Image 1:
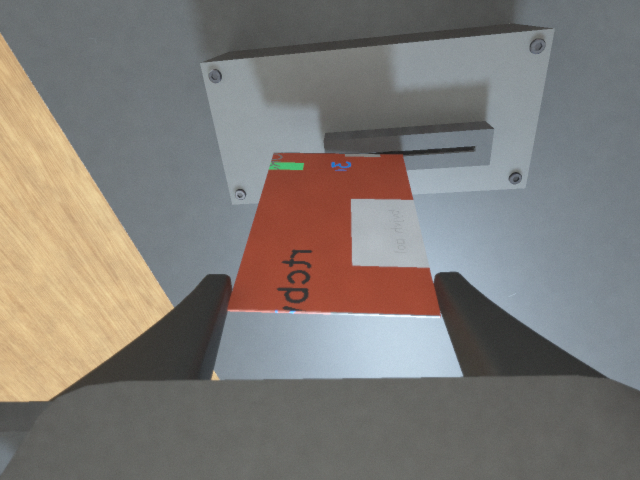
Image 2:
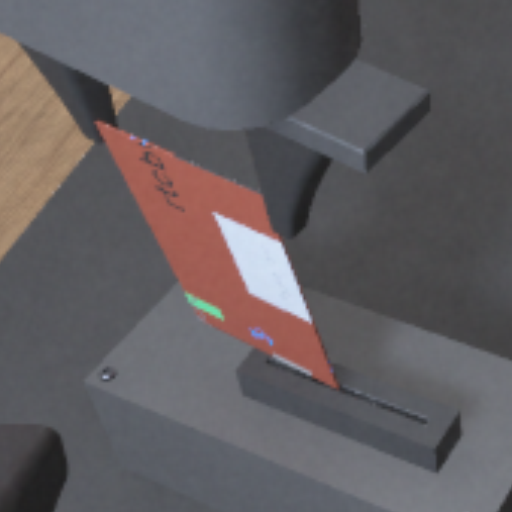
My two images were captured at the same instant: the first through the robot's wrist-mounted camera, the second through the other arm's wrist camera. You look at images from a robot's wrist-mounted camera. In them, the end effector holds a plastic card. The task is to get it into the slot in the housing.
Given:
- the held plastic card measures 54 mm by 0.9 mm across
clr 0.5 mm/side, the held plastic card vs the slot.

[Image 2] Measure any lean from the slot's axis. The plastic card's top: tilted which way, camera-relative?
Toward the camera.
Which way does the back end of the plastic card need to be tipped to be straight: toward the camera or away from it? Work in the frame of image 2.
The back end needs to be tipped away from the camera.
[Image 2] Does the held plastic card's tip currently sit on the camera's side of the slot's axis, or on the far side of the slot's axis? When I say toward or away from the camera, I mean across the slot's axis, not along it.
far side
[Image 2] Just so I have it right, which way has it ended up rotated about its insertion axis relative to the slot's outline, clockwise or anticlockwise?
Clockwise
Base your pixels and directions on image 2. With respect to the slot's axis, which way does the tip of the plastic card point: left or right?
right
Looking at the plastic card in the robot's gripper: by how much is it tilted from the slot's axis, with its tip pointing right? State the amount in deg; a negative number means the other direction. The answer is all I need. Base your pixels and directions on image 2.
6
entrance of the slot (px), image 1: (406, 153)
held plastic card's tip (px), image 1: (337, 154)
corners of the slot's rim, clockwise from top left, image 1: (341, 155), (473, 146), (473, 150), (342, 159)
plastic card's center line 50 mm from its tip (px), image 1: (335, 226)
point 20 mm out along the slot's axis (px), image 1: (413, 170)
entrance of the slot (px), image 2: (345, 389)
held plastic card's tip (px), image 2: (267, 353)
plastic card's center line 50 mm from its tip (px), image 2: (220, 249)
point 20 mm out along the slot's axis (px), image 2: (336, 344)
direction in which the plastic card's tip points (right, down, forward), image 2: [0.10, 0.57, 0.82]
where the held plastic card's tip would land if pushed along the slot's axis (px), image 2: (268, 354)
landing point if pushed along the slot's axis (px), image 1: (337, 153)
